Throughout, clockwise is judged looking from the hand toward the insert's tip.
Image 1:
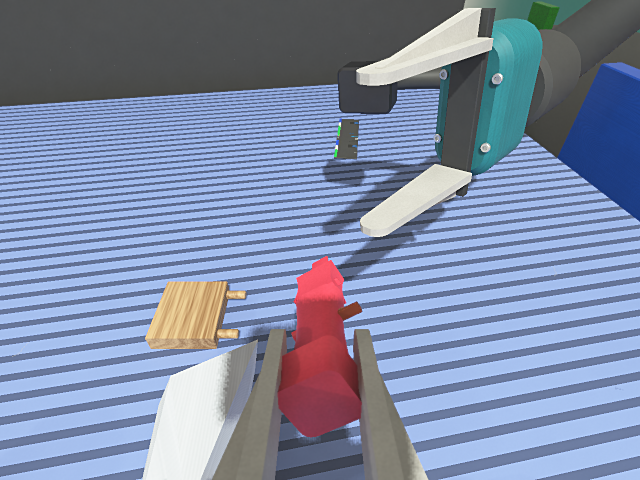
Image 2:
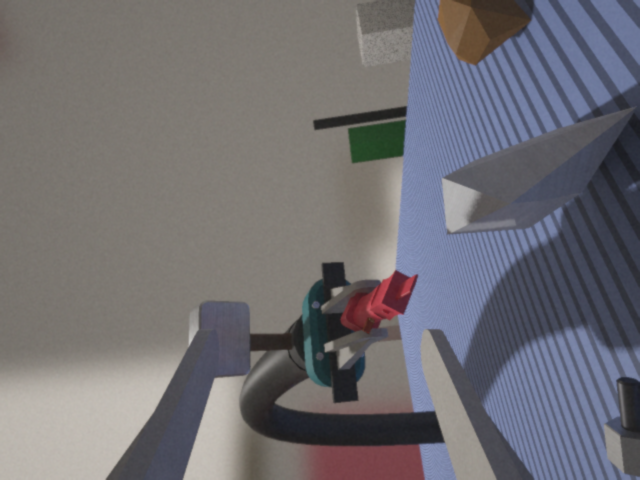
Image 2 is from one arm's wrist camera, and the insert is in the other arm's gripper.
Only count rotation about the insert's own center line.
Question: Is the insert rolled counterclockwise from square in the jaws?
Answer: Yes
